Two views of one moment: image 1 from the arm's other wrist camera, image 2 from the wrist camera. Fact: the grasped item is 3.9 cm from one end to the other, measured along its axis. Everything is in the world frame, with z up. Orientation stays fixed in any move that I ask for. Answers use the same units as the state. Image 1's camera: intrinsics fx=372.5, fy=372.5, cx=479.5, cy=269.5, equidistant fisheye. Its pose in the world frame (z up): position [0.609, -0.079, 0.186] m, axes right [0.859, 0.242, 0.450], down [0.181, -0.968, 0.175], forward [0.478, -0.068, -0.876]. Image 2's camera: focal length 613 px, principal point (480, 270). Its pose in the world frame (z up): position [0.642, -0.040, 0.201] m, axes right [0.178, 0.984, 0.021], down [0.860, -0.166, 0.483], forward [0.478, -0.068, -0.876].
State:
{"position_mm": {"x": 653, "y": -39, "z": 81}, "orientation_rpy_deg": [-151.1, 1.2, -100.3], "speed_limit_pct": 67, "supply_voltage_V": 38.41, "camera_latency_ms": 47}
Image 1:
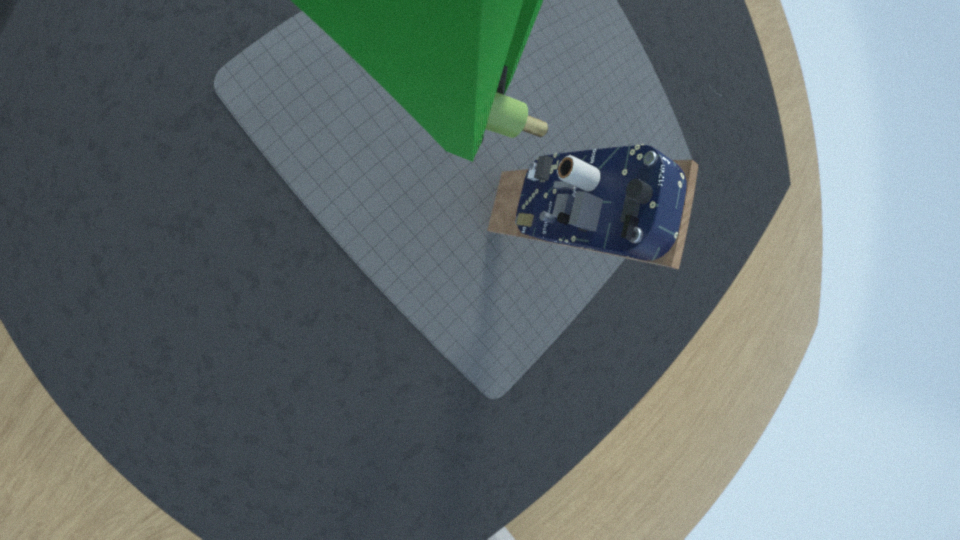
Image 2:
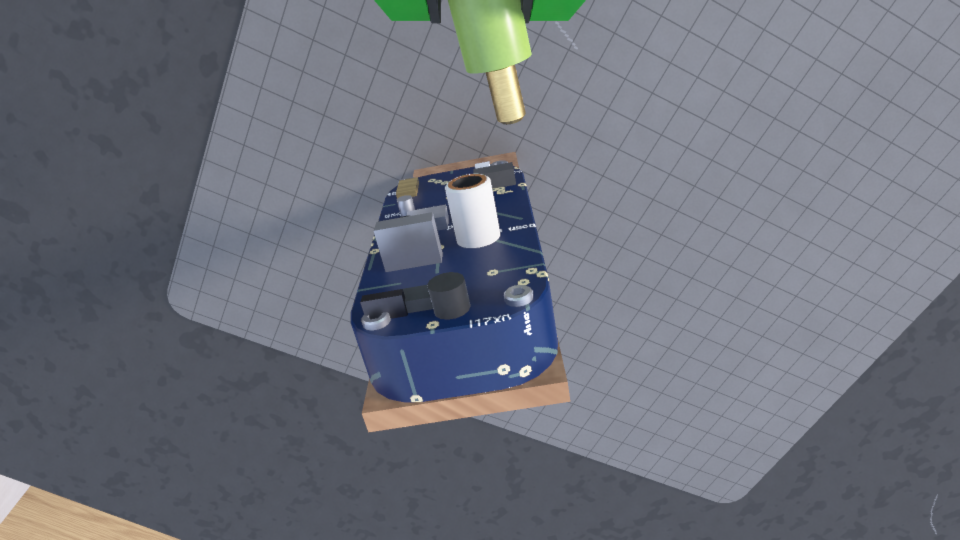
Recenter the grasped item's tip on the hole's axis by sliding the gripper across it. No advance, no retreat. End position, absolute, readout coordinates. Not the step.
{"x": 653, "y": -49, "z": 85}
